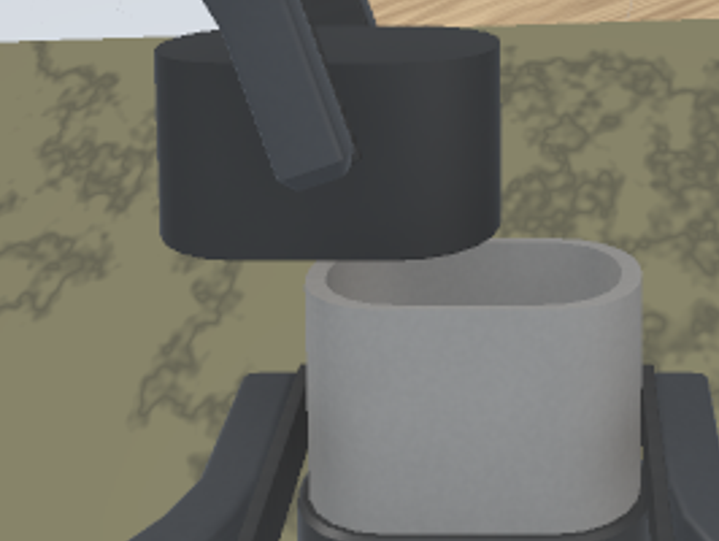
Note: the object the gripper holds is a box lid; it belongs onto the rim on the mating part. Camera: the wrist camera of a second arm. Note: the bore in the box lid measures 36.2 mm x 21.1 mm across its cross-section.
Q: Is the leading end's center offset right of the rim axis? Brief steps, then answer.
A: Leading end at [334, 224], rim at [474, 271]
Gap along the axis ≈ 0.6 mm
Pushed straight on, it lands at [334, 230]
Its miss has a component of 139.2 px left
Scale that way ≈ 8.98 px/mm
Offset = 139.2 / 8.98 = 15.5 mm
Answer: no
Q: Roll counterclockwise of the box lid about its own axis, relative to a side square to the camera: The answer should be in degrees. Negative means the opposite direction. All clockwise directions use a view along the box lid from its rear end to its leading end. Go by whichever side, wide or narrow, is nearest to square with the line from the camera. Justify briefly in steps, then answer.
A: Across its leading end, its midline runs from [168, 224] to [500, 224]
Square to the camera, that would run from [160, 236] to [499, 214]
So it's rolled about 11° clockwise
Answer: -11
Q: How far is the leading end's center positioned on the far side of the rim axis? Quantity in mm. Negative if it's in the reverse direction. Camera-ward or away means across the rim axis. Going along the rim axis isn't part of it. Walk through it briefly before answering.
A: Leading end at [334, 224], rim at [474, 271]
Gap along the axis ≈ 0.6 mm
Pushed straight on, it lands at [334, 230]
Its miss has a component of 47.9 px farther from the camera
Scale that way ≈ 3.1 px/mm
Offset = 47.9 / 3.1 = 15.5 mm
Answer: 15.5
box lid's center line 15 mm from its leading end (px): [332, 100]
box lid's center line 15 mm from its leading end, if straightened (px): [332, 100]
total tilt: 0 degrees
